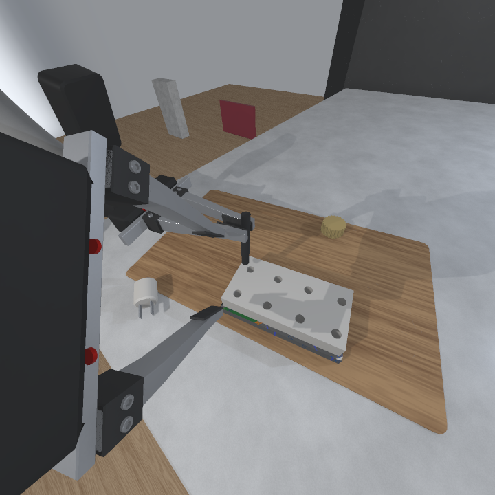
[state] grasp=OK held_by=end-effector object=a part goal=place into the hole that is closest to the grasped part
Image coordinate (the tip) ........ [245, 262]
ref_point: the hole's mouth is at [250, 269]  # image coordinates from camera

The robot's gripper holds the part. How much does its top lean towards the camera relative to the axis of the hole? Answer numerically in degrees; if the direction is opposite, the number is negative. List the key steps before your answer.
If it were straight, the part would be seen about 36° from end-on
It's seen about 39° from end-on
Its top leans 39 - 36 = 3° away from the camera, so its tip points towards the camera
Final answer: -3
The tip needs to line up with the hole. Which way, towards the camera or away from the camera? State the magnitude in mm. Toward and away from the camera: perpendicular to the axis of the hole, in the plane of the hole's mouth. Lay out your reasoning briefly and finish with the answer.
Tip at [245, 262], hole at [250, 269]
Gap along the axis ≈ 11.2 mm
Pushed straight in, it lands at [245, 267]
Its miss has a component of 2.0 px away from the camera
Scale that way ≈ 0.71 px/mm
Offset = 2.0 / 0.71 = 2.8 mm
Final answer: Towards, 2.8 mm
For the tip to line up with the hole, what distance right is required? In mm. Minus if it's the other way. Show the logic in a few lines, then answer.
Tip at [245, 262], hole at [250, 269]
Gap along the axis ≈ 11.2 mm
Pushed straight in, it lands at [245, 267]
Its miss has a component of 4.4 px left
Scale that way ≈ 0.85 px/mm
Offset = 4.4 / 0.85 = 5.2 mm
Final answer: +5.2
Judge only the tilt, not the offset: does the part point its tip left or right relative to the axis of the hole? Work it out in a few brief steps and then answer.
Tip at [245, 262]
50 mm back along its center line: [245, 228]
If it were straight, that would be at [242, 230]
The difference has a component of 3.7 px right
At about 1.05 px/mm, that's 3.7 / 1.05 = 3.5 mm
Its top leans asin(3.5 / 50) = 4° that way, so its tip points left
Final answer: Left
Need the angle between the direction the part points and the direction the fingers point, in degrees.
92°
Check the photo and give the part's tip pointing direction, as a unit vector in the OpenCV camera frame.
[-0.02, 0.69, 0.72]
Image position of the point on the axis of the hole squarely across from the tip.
[250, 263]
